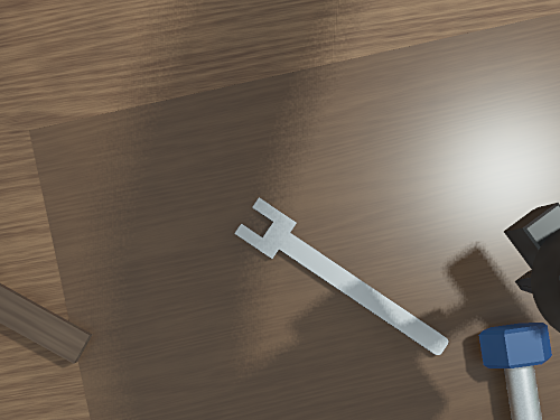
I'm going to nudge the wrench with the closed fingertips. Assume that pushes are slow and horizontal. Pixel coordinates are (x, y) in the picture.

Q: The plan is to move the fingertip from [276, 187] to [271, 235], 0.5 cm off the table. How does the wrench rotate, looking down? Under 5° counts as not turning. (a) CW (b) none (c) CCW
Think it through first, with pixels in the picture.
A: In the picture, it goes mostly down.
The center of mass is at [335, 275].
The push's line passes left of the center of mass.
Pushing down, left of the center of mass, turns it counterclockwise.
Answer: c
